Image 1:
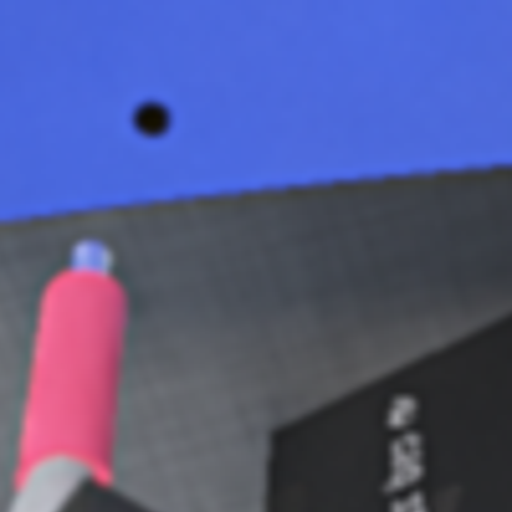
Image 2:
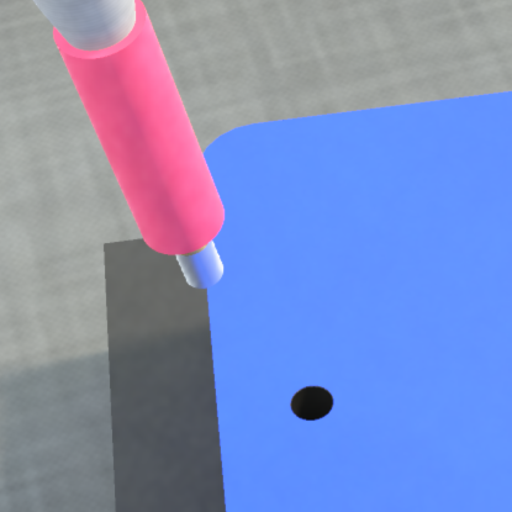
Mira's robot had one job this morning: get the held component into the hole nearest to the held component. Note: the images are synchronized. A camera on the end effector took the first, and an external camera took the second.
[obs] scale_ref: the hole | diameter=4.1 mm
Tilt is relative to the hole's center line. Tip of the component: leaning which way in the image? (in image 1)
Left

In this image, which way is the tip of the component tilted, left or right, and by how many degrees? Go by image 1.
Left, 5 degrees

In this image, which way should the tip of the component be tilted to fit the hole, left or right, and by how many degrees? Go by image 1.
Right, 5 degrees

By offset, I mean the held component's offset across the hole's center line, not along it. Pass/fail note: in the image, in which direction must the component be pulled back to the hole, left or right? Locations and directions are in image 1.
Right

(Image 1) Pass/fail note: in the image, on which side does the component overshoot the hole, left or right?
Left

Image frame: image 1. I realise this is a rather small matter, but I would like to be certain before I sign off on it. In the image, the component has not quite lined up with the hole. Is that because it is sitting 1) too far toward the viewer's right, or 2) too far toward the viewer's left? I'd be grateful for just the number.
2

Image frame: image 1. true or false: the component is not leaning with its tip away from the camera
true

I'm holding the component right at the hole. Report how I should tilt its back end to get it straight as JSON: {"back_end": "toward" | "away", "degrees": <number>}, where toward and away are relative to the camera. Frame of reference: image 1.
{"back_end": "toward", "degrees": 6}

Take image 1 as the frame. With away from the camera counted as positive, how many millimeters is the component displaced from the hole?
10 mm

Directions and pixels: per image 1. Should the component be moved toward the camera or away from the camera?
toward the camera

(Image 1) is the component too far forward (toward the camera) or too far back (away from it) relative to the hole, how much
too far back, 10 mm
